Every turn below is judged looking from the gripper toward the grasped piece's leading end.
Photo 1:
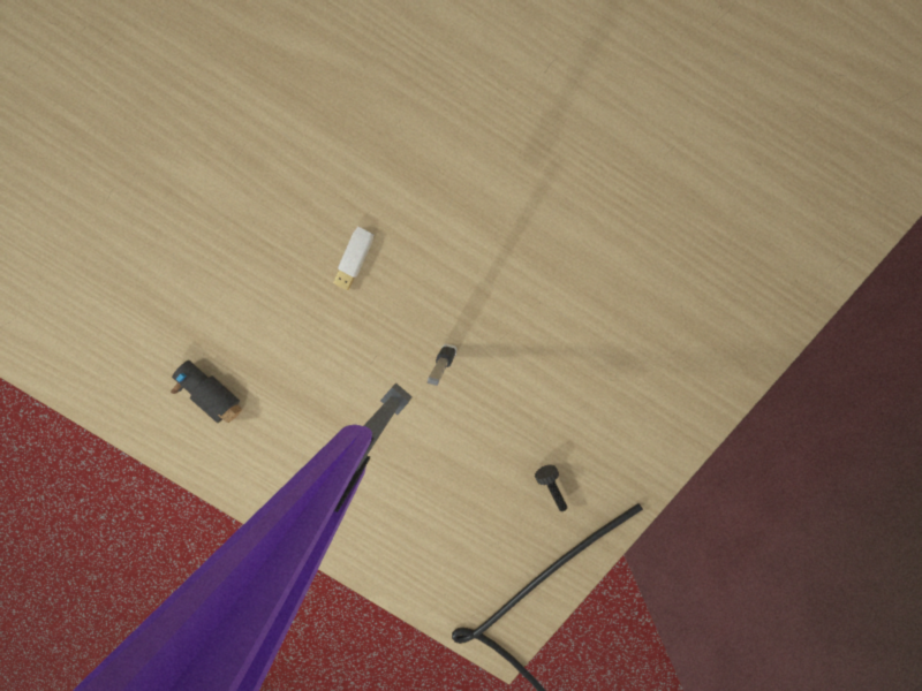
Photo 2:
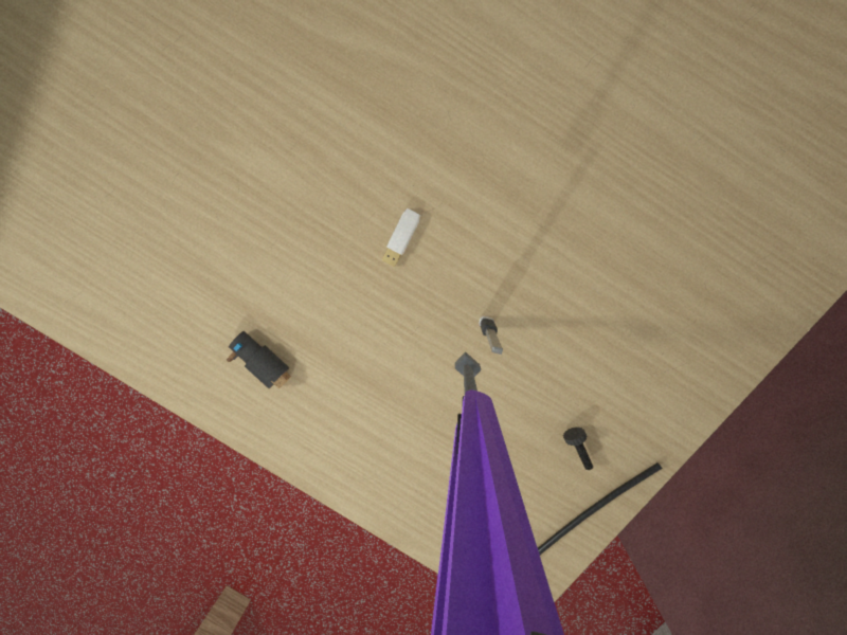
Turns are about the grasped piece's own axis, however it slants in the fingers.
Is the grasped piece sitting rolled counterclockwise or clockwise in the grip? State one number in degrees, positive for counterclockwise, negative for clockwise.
-28
